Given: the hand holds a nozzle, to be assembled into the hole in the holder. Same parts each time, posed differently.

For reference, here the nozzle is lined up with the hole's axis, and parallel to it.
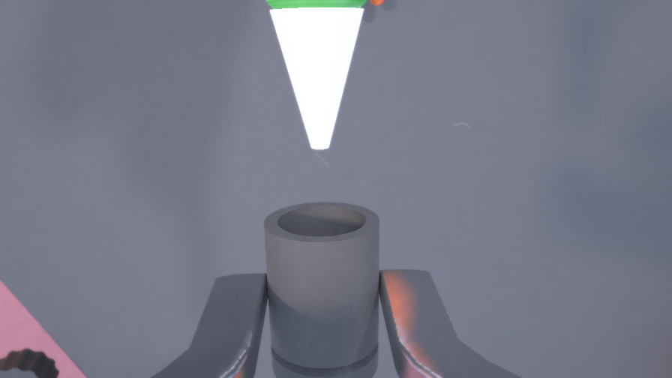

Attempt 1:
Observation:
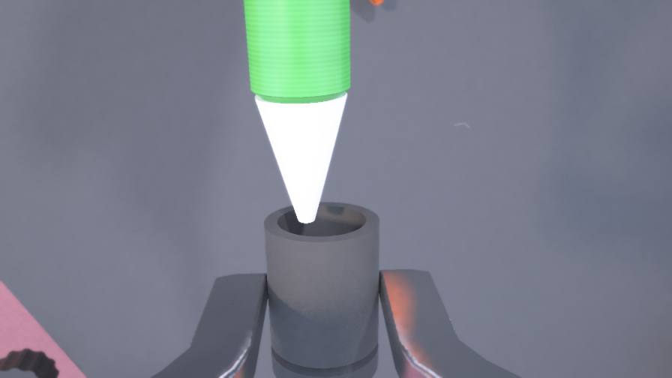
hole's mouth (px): (321, 219)
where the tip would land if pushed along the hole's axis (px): (306, 221)

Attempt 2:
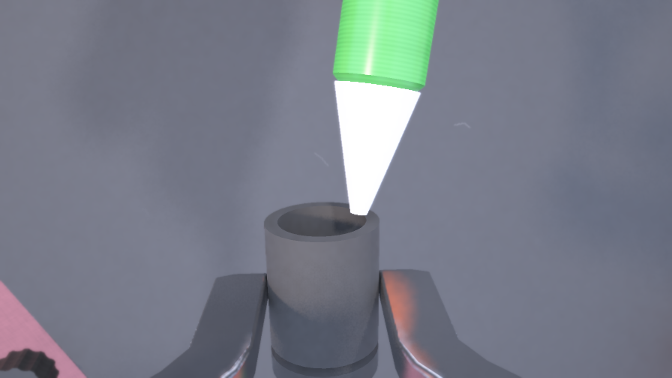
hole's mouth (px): (321, 219)
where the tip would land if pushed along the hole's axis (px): (358, 219)

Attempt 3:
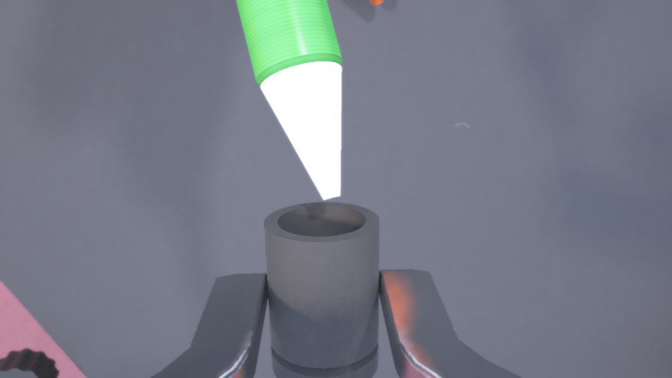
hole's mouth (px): (321, 219)
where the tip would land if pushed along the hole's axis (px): (332, 220)
